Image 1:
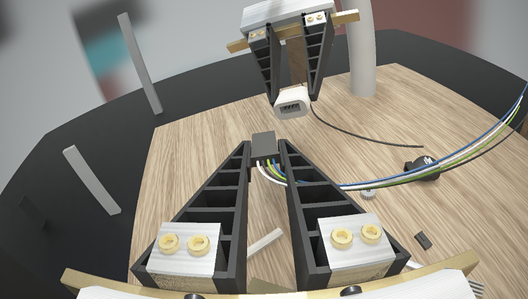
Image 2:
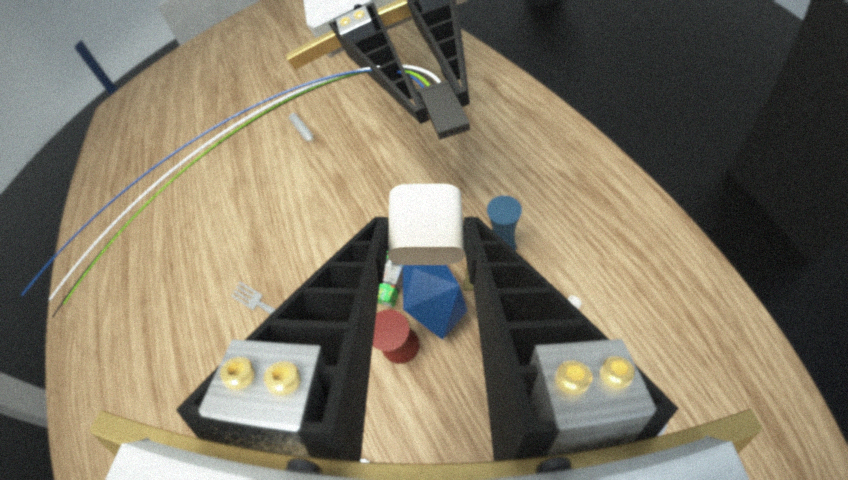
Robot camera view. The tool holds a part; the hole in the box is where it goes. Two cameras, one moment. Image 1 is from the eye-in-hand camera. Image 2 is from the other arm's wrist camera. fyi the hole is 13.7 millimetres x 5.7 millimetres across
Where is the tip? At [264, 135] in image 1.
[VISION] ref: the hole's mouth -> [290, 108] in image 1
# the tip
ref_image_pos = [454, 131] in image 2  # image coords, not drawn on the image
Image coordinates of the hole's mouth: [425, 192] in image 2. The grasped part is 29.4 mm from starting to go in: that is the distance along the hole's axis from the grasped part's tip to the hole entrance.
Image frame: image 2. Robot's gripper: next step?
Swing the part's back end 15.9° right, pivoting on its tip. Turn it 9.4° counterclockwise, as seen from its back end. Move the part 11 mm left and 2 mm closer to the camera. Then push it straight in.
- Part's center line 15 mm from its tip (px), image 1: [264, 148]
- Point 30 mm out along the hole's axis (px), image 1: [282, 131]
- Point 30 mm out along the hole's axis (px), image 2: [424, 128]
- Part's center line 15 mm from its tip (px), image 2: [442, 106]
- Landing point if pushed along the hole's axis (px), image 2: [459, 194]
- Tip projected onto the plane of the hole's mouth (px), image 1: [274, 113]

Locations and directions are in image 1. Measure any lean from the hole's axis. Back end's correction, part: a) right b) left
b

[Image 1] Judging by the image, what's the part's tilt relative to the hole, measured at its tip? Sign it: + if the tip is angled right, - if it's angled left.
-12.7°
